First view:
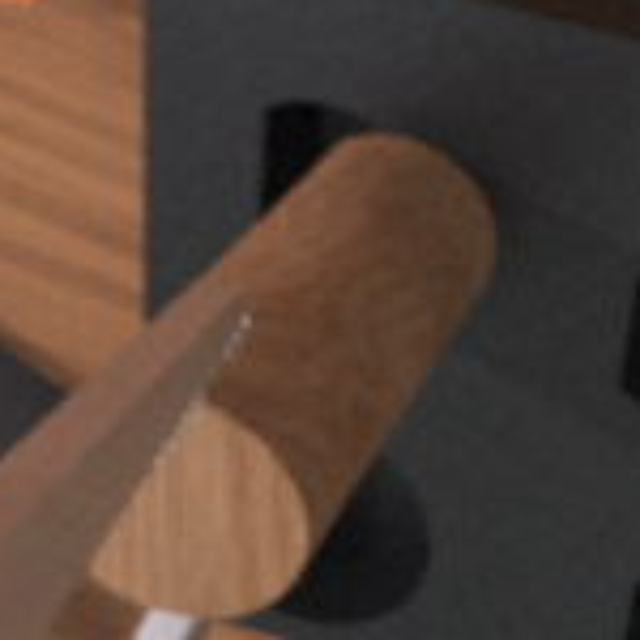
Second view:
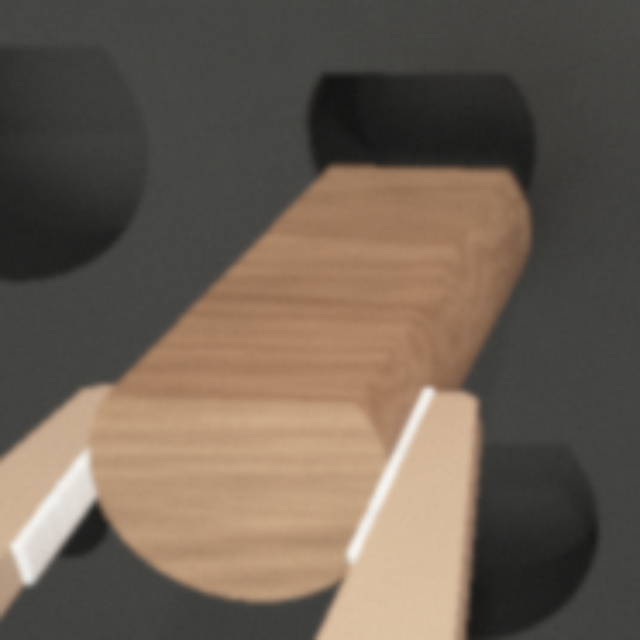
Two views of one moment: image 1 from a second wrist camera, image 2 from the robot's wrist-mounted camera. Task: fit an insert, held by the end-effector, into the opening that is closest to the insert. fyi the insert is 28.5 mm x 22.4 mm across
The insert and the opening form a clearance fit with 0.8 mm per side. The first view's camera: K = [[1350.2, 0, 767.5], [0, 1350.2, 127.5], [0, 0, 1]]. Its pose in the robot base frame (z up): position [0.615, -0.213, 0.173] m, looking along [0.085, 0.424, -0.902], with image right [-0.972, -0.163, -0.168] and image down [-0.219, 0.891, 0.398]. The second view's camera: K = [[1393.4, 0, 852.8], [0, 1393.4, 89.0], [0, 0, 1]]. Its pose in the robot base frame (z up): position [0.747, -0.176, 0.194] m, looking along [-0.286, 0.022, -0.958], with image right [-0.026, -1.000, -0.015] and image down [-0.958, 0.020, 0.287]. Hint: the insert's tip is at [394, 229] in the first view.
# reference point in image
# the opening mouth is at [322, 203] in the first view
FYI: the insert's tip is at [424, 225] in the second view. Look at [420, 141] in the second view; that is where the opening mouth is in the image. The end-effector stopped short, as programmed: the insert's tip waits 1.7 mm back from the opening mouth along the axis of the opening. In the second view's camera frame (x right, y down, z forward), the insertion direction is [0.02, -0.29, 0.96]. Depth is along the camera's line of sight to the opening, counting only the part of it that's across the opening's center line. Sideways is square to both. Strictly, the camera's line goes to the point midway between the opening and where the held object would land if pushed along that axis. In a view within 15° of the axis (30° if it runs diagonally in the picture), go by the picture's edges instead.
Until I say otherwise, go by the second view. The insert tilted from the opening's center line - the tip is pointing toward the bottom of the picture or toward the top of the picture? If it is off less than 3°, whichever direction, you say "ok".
ok
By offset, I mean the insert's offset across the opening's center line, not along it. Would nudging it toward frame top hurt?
No
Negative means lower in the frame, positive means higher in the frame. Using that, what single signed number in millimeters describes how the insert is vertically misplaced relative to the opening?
-11.3 mm
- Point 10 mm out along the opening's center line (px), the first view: [287, 237]
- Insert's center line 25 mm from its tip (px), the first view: [314, 327]
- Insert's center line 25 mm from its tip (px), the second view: [359, 312]
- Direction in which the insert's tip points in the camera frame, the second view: [0.01, -0.32, 0.95]
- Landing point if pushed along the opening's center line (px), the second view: [427, 220]
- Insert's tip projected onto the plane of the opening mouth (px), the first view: [399, 224]
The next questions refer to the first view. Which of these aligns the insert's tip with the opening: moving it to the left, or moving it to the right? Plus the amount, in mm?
9.5 mm left
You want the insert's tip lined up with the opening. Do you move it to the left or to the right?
Left
